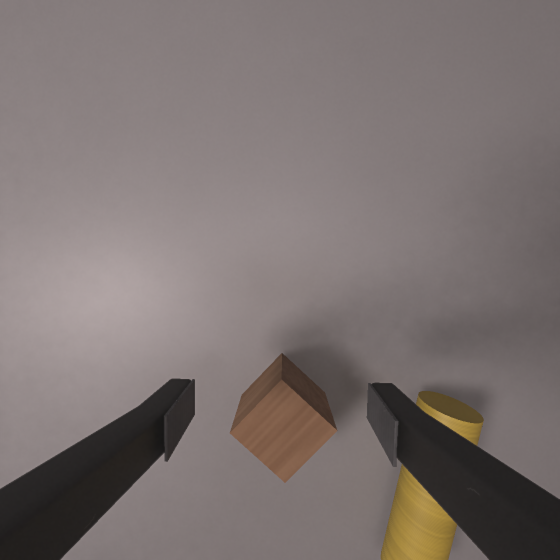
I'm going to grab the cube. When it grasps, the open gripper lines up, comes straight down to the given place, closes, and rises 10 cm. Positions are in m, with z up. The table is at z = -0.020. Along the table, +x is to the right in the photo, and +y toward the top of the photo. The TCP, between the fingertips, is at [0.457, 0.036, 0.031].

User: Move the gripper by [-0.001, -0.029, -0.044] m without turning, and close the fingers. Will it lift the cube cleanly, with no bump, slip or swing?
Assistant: Yes

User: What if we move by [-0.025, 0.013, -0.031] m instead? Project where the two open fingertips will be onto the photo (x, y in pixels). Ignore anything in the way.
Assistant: [165, 339] and [296, 341]

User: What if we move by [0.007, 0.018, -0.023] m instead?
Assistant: [226, 334] and [367, 337]
